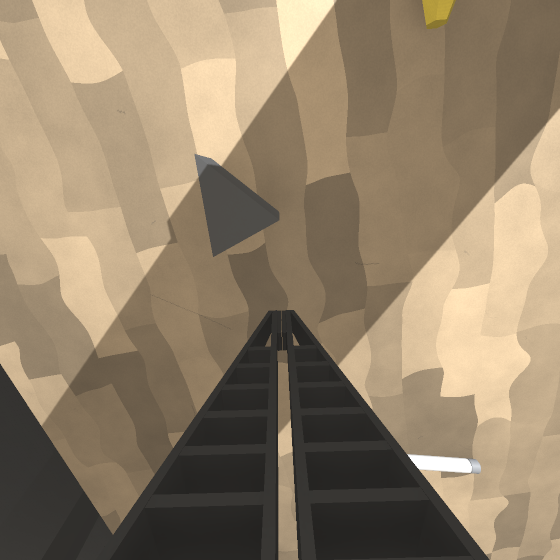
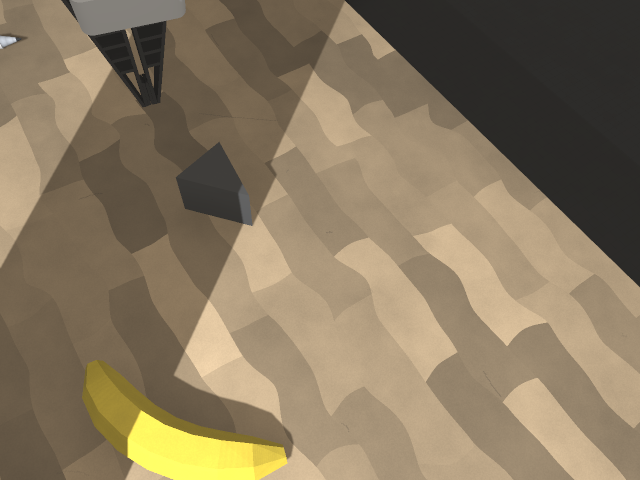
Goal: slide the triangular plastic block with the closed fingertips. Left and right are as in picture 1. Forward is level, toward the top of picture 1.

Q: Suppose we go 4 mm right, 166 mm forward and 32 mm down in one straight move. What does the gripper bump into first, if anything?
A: Nothing
